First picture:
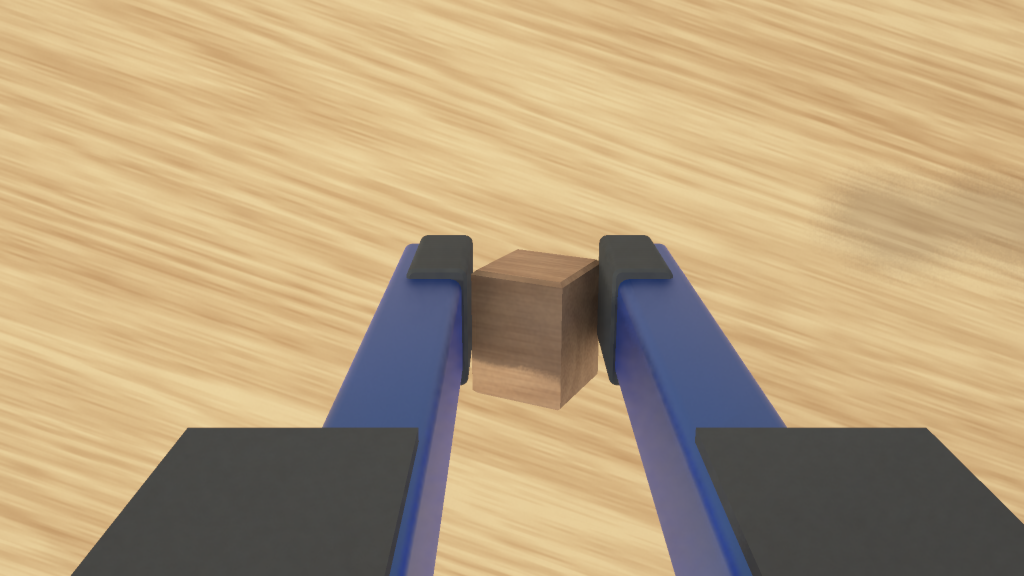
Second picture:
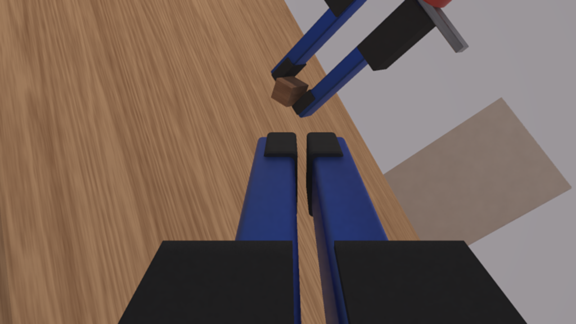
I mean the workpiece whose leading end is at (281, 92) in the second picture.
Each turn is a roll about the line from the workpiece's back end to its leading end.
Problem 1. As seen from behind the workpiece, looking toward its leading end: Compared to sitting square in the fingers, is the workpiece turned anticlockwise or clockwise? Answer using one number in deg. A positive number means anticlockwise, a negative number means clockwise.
-27
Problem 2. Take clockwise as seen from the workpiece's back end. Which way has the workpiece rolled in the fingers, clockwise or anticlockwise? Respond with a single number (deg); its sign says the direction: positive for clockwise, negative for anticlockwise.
27
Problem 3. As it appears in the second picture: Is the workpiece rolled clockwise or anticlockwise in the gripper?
anticlockwise
